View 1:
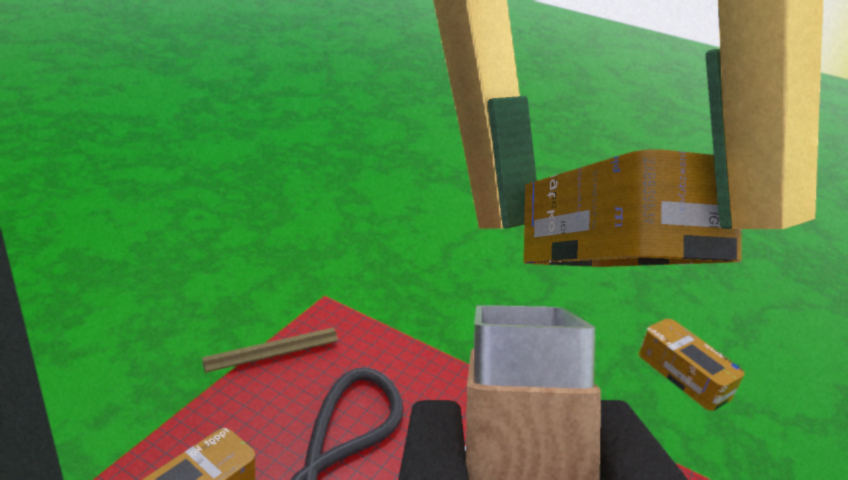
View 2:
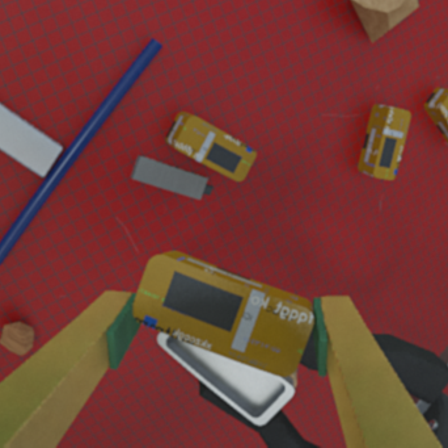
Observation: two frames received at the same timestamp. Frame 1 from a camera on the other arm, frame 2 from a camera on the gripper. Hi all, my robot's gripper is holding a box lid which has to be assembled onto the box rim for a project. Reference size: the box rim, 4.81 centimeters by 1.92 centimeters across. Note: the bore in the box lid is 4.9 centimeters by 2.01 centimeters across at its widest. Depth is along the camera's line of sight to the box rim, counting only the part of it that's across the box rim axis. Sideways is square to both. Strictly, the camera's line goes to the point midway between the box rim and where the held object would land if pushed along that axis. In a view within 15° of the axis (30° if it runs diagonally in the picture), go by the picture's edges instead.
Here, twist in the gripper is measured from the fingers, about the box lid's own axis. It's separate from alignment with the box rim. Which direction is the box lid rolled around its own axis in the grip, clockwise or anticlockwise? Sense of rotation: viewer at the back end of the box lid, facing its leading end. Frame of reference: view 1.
clockwise

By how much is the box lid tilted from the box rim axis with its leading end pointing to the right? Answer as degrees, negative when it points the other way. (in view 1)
0

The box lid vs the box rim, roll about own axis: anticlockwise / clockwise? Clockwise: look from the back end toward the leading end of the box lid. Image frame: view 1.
anticlockwise

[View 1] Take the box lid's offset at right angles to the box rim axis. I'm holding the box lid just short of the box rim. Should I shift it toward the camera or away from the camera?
I should shift it toward the camera.

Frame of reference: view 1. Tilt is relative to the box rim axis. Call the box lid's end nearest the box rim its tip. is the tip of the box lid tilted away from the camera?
no

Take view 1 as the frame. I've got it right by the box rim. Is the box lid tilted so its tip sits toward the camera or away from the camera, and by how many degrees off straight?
Tip toward the camera, 3°

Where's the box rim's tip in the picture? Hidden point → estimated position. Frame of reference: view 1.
[526, 314]

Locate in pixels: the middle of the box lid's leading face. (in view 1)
[617, 263]

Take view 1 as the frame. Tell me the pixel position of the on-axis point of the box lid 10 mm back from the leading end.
[618, 214]

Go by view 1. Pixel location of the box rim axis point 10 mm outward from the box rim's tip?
[526, 262]

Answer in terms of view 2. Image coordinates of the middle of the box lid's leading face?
[229, 307]

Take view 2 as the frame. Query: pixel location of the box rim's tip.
[225, 366]

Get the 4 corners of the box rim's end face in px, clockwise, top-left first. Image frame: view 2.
[189, 301], [297, 390], [260, 428], [154, 339]

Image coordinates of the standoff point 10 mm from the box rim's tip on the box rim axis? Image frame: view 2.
[221, 375]

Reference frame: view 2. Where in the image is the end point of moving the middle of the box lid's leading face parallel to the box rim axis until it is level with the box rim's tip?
[232, 301]

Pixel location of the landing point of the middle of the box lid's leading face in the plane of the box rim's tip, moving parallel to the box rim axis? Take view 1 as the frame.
[617, 312]
